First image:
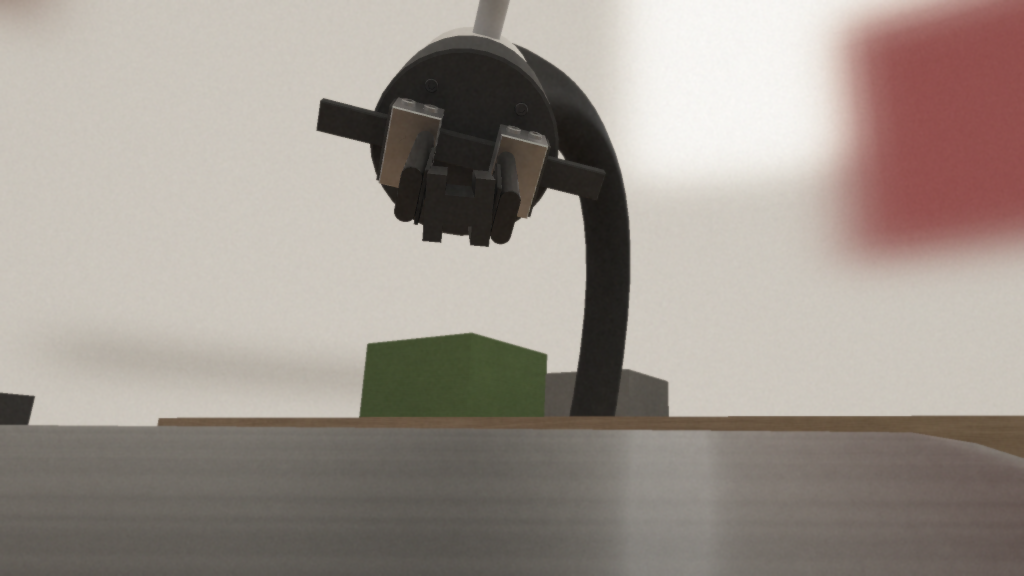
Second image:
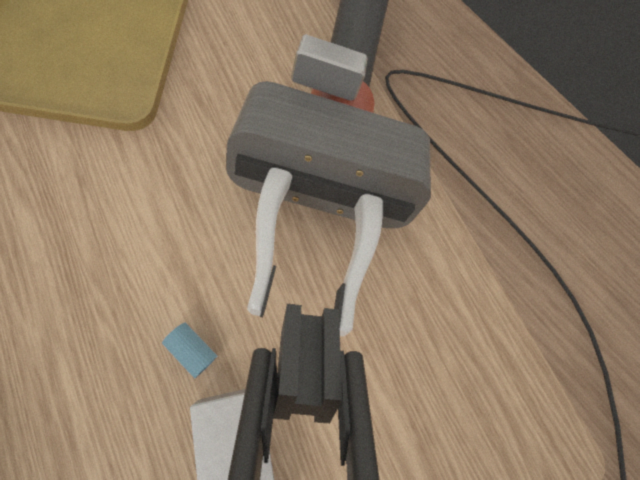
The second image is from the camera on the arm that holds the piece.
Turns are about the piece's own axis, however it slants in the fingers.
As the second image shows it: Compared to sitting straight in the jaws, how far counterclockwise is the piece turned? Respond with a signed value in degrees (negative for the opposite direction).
-8
